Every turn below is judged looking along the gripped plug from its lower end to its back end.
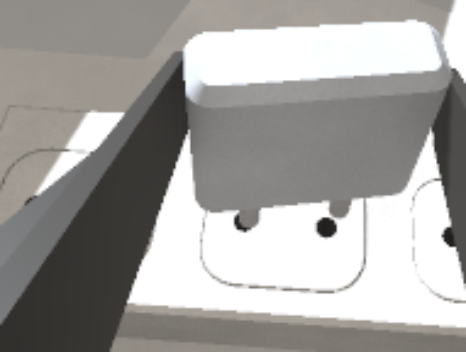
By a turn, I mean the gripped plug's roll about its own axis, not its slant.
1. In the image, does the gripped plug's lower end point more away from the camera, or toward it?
Away
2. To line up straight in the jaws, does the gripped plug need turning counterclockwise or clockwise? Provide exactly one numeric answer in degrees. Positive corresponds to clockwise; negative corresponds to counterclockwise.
-11.5
